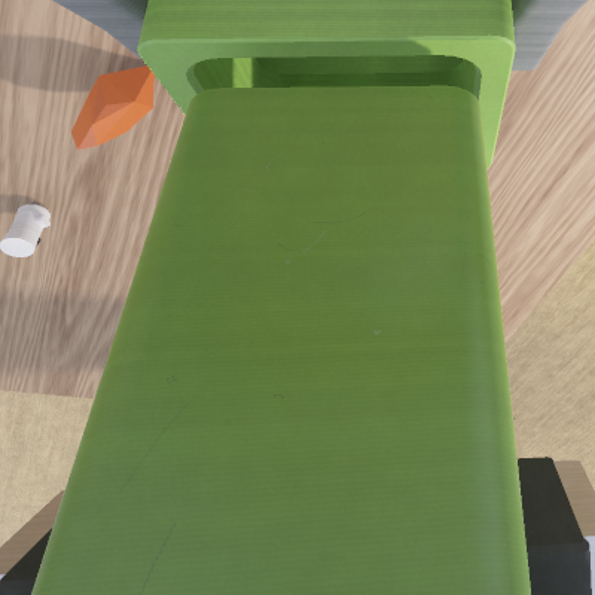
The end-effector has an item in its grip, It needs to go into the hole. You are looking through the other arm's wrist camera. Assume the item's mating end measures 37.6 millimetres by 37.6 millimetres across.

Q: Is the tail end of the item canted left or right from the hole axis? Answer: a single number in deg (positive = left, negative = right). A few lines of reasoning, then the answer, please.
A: Tip at [346, 177]
30 mm back along its center line: [328, 392]
If it were straight, that would be at [334, 408]
The difference has a component of 7.1 px left
At about 8.64 px/mm, that's 7.1 / 8.64 = 0.8 mm
Its tail end leans asin(0.8 / 30) = 2° that way, so its tip points right
So: 2
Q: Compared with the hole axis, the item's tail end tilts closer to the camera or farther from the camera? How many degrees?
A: 16 deg closer
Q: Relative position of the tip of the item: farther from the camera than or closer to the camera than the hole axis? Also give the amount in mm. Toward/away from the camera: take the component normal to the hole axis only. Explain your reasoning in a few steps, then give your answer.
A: Tip at [346, 177], hole at [348, 121]
Gap along the axis ≈ 10.2 mm
Pushed straight in, it lands at [349, 113]
Its miss has a component of 7.6 px closer to the camera
Scale that way ≈ 2.76 px/mm
Offset = 7.6 / 2.76 = 2.8 mm
So: 2.8 mm closer
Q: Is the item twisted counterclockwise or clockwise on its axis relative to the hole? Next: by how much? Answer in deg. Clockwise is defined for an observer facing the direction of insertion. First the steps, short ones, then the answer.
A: Across its tip, its midline runs from [212, 180] to [474, 174]
Matched to the hole, that would run from [213, 181] to [475, 172]
So it's rolled about 1° clockwise
So: 1 deg clockwise
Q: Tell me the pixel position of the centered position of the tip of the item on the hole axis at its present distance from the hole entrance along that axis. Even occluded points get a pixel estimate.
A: [345, 183]
